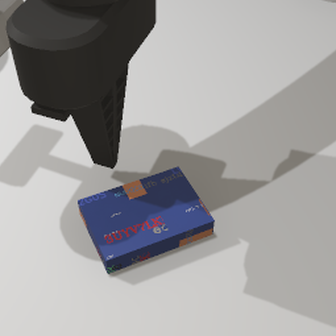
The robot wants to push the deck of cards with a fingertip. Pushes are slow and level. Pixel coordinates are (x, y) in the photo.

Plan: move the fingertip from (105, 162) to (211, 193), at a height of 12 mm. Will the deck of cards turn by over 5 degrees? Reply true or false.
true
